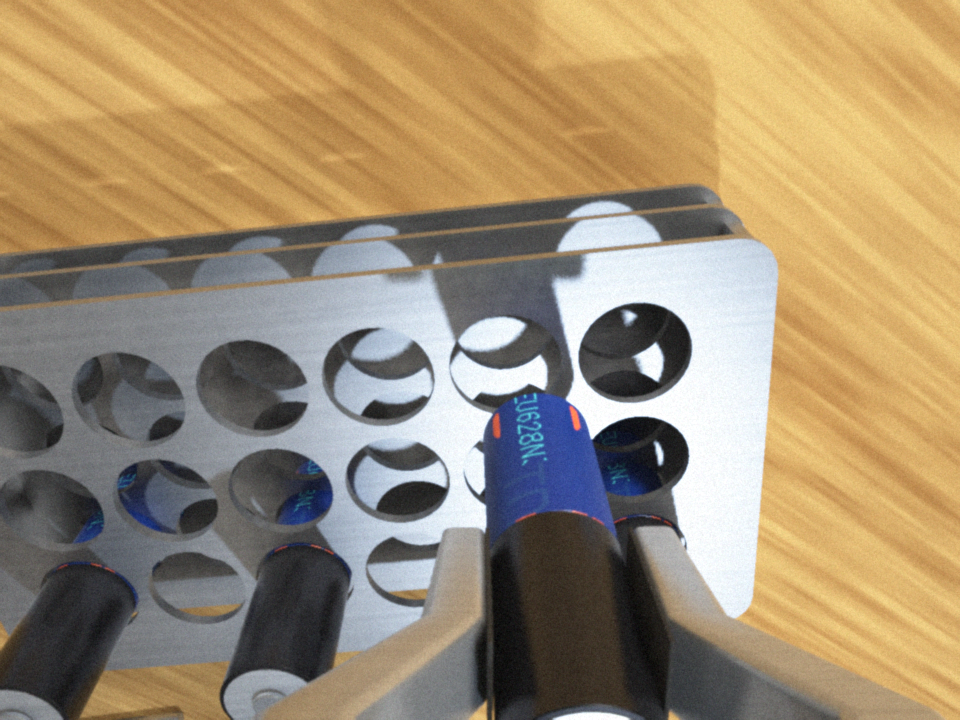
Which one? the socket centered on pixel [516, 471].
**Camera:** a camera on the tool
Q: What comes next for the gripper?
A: Shift the held battery 4.7 mm left and 15.3 mm away from the camera. Then push it straight in.
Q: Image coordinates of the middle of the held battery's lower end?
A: [536, 438]
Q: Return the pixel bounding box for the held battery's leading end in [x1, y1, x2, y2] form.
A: [482, 392, 589, 481]
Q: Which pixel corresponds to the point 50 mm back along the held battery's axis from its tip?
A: [565, 635]
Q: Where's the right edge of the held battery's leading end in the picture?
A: [589, 433]
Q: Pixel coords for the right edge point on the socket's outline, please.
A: [568, 466]
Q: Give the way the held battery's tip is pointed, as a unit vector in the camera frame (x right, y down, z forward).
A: [-0.02, -0.47, 0.88]
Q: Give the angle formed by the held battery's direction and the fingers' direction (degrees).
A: 10.1°
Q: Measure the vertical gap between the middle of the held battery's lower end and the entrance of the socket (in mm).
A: 10.9 mm
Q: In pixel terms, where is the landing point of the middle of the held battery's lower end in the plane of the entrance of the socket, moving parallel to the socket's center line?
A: [532, 409]
